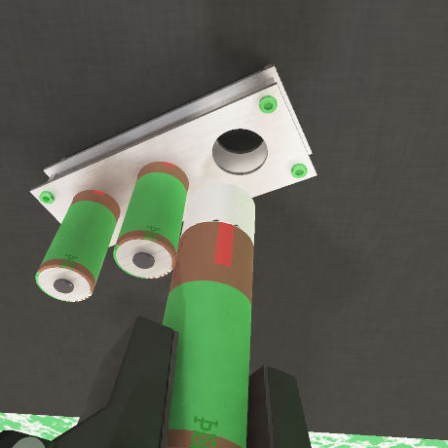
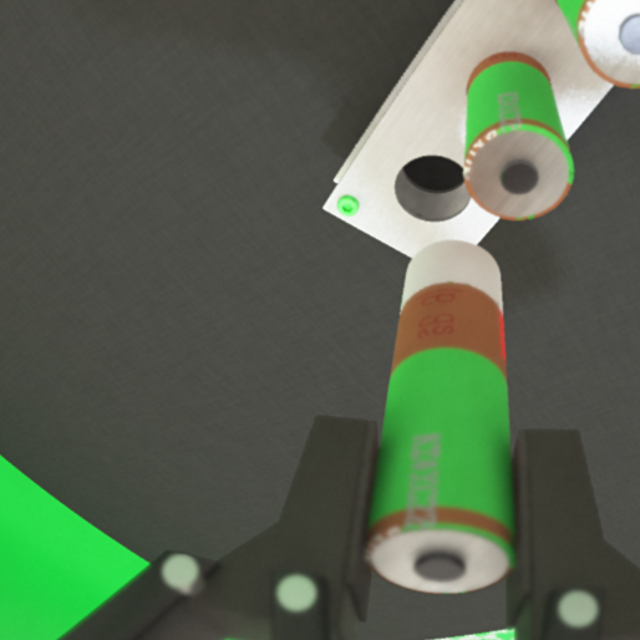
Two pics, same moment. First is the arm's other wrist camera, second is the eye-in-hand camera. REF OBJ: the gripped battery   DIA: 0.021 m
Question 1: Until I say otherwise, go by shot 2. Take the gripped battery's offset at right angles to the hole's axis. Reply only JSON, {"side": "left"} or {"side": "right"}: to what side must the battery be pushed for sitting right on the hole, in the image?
{"side": "left"}
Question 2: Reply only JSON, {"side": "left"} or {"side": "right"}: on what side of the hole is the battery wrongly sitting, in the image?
{"side": "right"}
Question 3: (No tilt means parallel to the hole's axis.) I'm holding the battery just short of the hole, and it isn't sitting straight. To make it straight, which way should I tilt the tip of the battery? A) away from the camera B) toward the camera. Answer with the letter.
B
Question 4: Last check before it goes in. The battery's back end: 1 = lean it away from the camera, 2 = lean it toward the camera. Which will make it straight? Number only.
1
